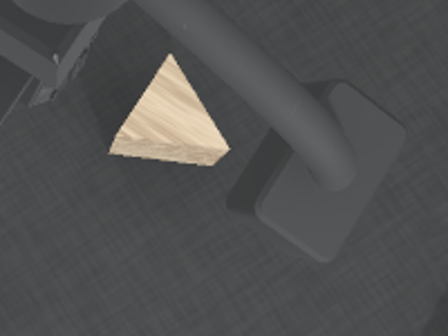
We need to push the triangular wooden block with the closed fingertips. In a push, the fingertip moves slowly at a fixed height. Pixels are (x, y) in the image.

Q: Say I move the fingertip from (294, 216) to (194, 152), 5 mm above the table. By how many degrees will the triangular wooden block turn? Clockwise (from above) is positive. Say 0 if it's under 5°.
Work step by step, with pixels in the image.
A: In the image, it goes mostly left.
The center of mass is at (165, 122). Projected to the push's height, it's at (160, 130).
The push's line passes through the center of mass.
Pushing left, through the center of mass, slides it with almost no turn.
Answer: 0
